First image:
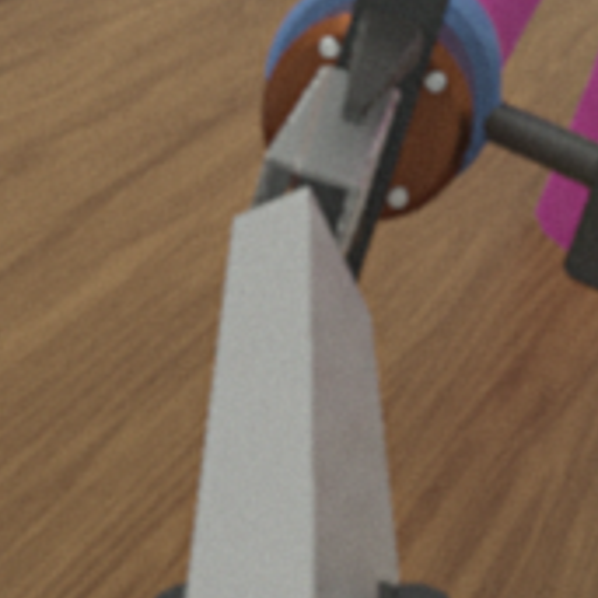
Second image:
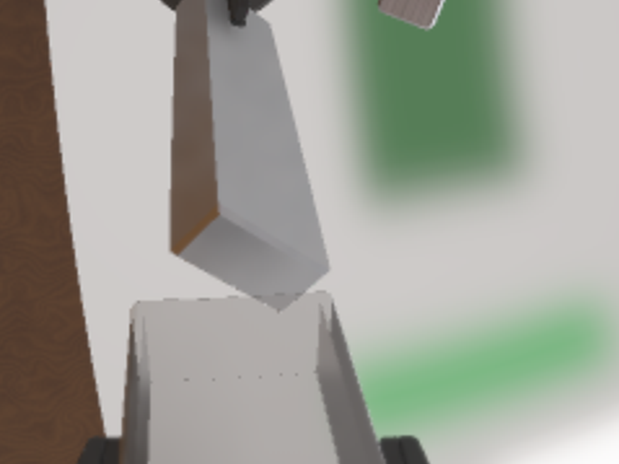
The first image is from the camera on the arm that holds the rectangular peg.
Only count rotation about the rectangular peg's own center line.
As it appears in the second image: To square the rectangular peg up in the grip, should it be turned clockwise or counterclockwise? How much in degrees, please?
counterclockwise, 24°
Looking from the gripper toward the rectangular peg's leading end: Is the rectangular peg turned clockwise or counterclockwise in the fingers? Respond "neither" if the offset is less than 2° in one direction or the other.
counterclockwise
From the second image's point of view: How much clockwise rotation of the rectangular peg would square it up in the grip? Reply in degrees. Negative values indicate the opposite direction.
-24
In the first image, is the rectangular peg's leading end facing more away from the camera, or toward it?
away
